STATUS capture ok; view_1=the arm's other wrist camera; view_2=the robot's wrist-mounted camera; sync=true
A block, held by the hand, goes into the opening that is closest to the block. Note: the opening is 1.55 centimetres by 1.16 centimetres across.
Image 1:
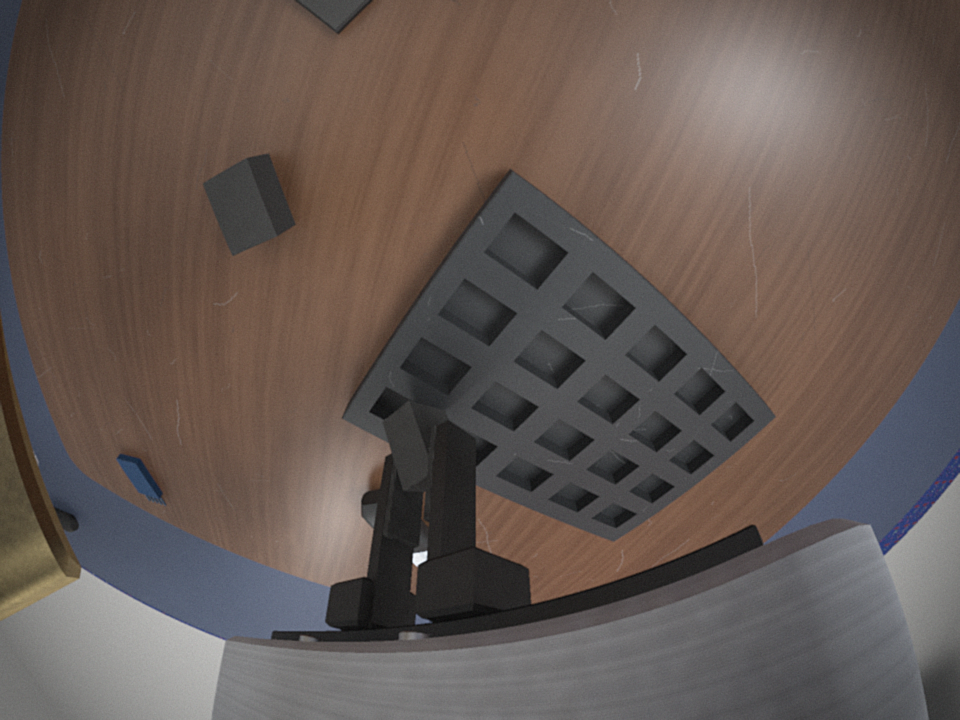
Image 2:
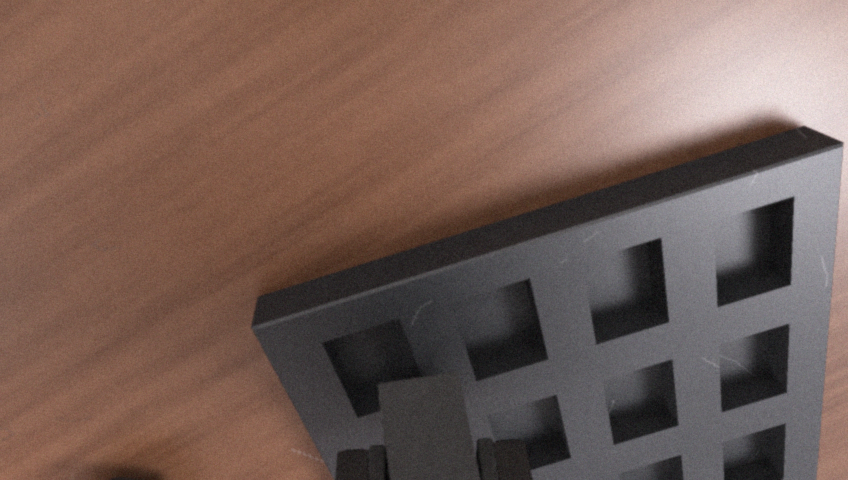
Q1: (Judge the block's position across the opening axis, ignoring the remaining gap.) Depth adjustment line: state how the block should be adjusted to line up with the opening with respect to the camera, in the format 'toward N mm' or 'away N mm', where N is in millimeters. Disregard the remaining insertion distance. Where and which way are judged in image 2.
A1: toward 1.6 mm
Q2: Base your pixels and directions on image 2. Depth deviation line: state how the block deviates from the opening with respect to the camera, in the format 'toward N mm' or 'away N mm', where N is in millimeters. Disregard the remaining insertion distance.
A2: away 1.6 mm
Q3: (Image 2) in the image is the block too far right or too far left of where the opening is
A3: too far right
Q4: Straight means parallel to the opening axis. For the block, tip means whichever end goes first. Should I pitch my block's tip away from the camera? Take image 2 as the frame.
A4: Yes.
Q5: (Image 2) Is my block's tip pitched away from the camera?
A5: No.
